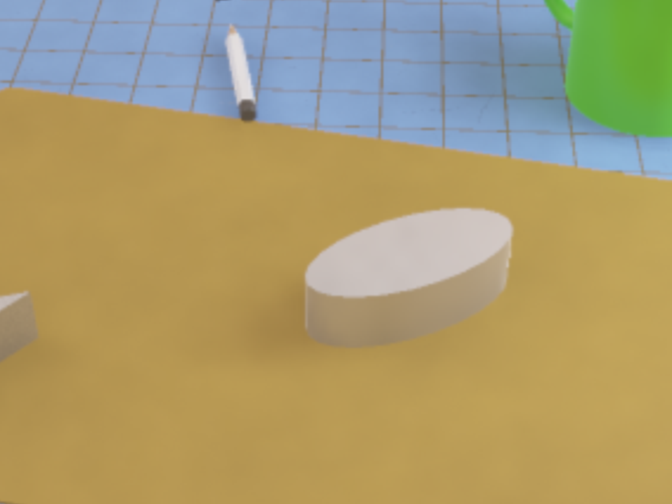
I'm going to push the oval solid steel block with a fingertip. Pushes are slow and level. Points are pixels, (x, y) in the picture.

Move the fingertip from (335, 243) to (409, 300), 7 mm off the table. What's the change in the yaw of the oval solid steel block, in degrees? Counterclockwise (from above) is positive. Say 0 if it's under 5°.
17
